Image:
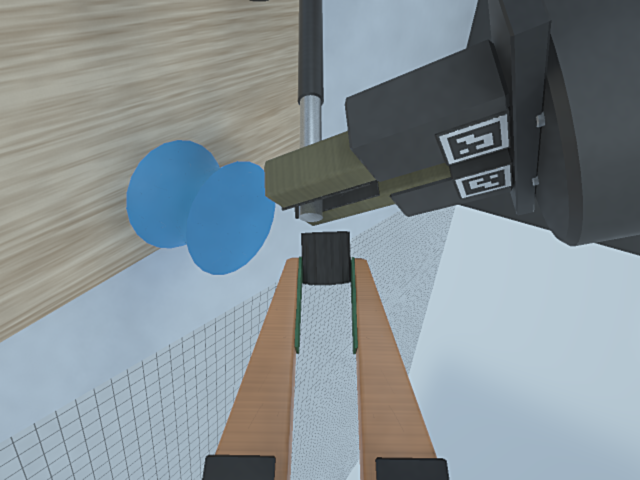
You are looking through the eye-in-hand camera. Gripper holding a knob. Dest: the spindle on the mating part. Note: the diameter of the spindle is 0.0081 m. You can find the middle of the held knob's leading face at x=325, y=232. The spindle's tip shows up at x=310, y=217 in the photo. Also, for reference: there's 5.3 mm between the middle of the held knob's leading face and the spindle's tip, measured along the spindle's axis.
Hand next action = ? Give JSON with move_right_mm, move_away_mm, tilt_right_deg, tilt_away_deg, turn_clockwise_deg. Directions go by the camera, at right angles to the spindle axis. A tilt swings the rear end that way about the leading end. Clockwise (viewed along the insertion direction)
{"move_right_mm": -4.8, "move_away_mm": 0.0, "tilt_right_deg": -2, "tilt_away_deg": -18, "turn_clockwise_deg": 0}
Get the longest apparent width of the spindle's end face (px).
24 px
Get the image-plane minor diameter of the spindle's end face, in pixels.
9 px
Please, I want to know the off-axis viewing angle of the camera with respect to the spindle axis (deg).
69 degrees
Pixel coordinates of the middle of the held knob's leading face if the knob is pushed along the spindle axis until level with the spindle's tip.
x=325, y=217
